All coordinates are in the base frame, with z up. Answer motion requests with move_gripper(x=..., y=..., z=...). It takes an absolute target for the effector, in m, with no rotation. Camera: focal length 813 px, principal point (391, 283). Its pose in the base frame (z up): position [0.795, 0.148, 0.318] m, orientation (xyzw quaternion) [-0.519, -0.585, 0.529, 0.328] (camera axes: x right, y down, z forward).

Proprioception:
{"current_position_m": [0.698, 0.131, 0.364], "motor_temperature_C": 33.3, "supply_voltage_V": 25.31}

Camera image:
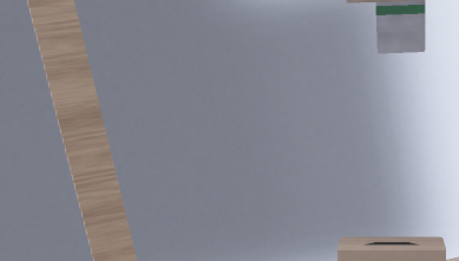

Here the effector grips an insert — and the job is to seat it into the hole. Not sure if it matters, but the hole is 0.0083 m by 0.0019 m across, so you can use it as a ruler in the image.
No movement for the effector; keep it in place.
move_gripper(x=0.698, y=0.131, z=0.364)

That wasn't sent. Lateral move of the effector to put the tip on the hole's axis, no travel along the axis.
move_gripper(x=0.698, y=0.130, z=0.364)

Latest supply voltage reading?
25.31 V
